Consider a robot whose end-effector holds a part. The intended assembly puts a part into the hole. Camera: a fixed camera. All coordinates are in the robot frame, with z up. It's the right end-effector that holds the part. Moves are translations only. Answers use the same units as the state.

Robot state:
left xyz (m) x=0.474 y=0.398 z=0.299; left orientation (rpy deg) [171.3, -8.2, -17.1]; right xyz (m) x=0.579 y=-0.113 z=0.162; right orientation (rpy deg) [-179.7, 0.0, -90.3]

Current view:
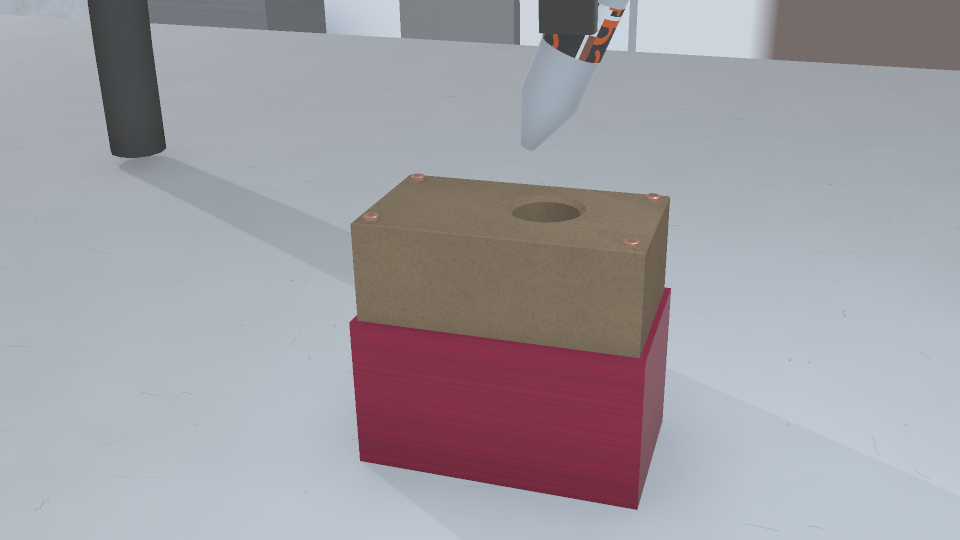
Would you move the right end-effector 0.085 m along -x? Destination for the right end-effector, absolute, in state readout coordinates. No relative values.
x=0.494 y=-0.113 z=0.162
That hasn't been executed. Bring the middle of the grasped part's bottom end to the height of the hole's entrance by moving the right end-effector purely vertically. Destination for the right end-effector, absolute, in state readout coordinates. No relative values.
x=0.579 y=-0.113 z=0.140
